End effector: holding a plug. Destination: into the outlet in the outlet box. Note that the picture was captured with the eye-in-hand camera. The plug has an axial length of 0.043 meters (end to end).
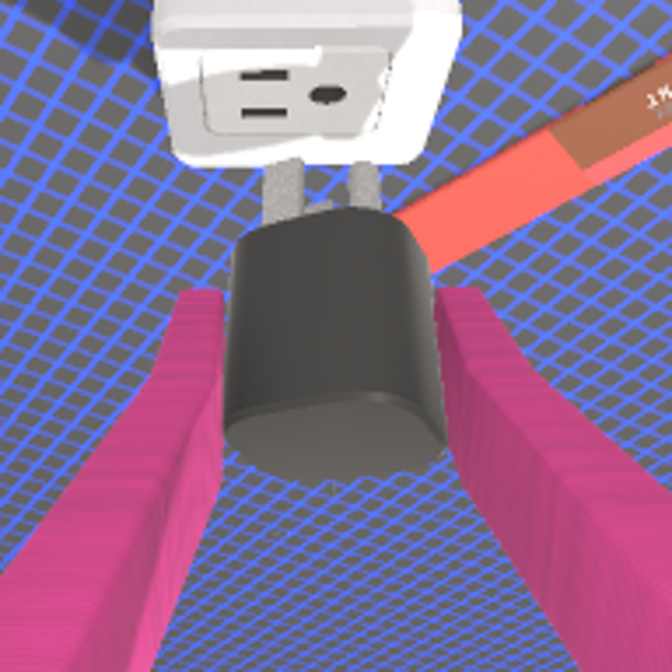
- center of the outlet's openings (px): (293, 95)
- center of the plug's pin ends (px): (329, 176)
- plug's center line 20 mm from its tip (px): (331, 285)
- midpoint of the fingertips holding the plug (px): (329, 343)
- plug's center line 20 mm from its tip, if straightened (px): (336, 297)
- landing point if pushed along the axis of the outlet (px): (324, 91)

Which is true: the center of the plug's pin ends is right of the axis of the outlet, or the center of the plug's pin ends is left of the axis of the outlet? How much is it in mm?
right, 5 mm

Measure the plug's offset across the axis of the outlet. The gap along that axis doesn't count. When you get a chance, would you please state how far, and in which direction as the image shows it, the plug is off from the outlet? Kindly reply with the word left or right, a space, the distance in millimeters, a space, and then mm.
right 5 mm

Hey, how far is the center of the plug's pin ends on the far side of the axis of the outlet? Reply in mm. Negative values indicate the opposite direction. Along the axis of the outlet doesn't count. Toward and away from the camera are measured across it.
-1

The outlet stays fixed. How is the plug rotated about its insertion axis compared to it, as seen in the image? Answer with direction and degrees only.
counterclockwise 26 degrees

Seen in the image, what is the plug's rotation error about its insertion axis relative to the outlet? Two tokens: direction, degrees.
anticlockwise 26

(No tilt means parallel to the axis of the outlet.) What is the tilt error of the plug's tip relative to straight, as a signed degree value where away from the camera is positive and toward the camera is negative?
+12°

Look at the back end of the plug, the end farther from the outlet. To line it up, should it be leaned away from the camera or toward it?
Away
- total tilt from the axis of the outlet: 12°
